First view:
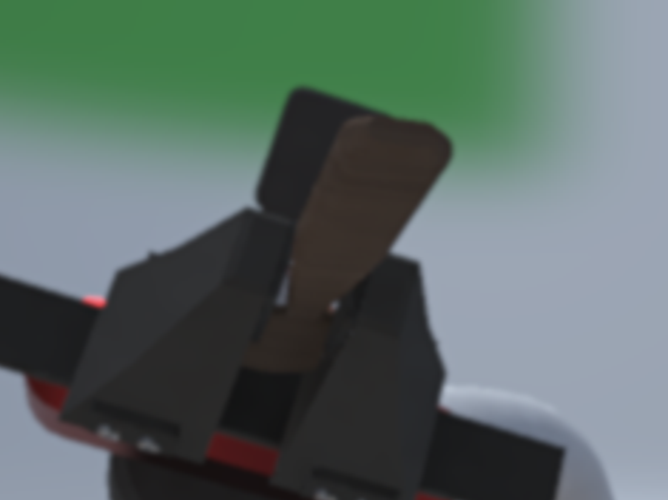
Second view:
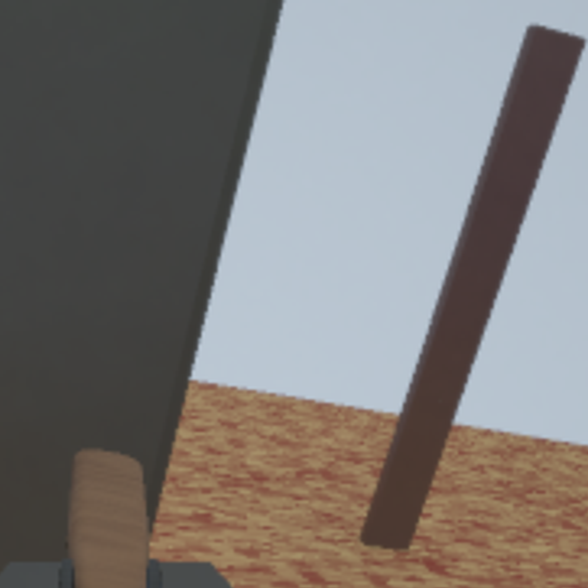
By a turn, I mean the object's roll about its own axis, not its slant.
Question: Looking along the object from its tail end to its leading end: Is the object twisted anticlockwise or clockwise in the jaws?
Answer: clockwise
